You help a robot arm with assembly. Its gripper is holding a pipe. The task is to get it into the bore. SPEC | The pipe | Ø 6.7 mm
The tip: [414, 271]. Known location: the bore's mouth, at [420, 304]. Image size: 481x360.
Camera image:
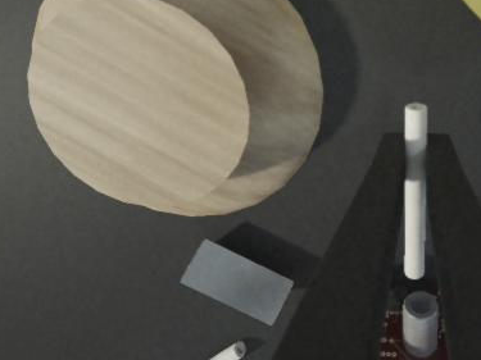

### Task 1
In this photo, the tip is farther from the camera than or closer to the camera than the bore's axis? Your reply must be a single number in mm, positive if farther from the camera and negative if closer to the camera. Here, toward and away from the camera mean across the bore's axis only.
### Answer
2
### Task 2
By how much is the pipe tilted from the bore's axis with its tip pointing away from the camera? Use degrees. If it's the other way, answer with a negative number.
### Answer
0.0
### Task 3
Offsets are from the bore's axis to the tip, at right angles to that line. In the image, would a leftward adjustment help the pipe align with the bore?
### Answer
No
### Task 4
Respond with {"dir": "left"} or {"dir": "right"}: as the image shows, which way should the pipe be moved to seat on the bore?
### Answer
{"dir": "right"}
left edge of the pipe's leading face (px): [404, 271]
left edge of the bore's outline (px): [410, 303]
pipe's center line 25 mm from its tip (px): [415, 207]
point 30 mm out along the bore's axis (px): [422, 229]
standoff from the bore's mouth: 12 mm
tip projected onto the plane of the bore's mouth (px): [414, 299]
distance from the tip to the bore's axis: 3 mm
